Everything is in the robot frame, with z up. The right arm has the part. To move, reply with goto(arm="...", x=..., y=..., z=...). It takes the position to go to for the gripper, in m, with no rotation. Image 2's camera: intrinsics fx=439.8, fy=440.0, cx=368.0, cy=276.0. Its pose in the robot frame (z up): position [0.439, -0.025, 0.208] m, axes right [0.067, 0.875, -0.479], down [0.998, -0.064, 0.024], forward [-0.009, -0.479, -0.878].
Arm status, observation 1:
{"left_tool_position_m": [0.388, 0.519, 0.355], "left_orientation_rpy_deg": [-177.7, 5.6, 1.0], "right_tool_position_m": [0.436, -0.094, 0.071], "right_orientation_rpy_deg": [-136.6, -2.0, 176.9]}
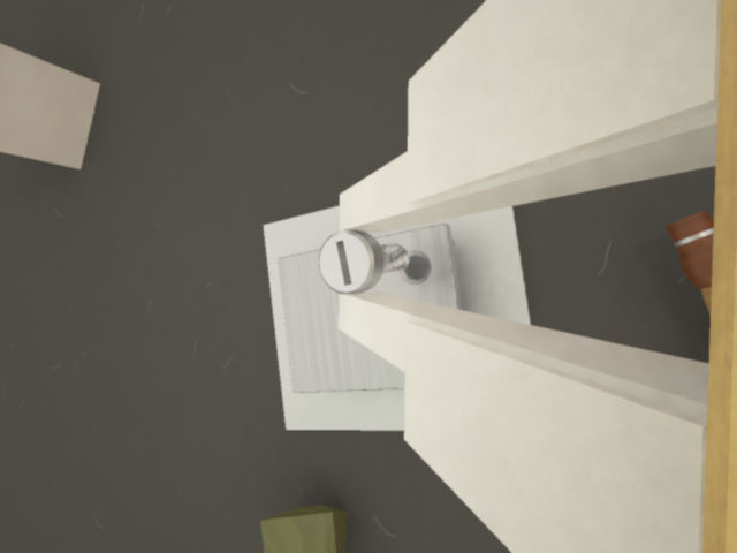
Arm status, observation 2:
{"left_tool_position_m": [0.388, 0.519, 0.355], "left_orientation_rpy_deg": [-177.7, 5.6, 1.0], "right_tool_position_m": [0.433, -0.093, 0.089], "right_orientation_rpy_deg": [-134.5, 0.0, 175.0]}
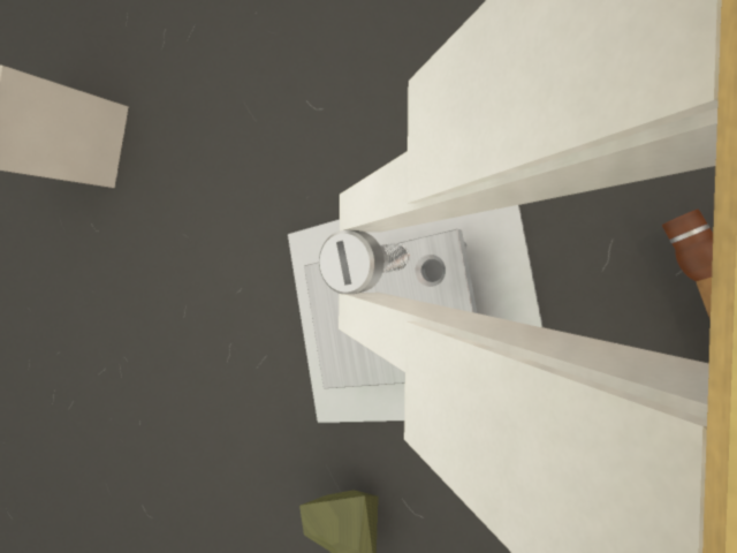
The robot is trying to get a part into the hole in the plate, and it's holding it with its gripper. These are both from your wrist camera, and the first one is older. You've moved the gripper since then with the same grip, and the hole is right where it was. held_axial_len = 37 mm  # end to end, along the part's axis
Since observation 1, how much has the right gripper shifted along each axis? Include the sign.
[-0.003, 0.001, 0.018]
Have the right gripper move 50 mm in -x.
goto(arm="right", x=0.383, y=-0.093, z=0.089)
